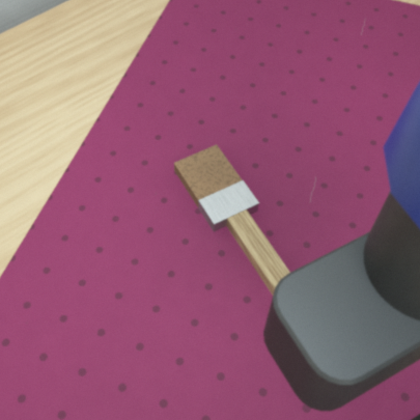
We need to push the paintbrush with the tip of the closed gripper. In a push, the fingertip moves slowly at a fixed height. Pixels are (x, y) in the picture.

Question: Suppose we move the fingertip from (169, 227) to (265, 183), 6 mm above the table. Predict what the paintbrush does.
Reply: It slides, and turns clockwise by about 35° (seen from above).
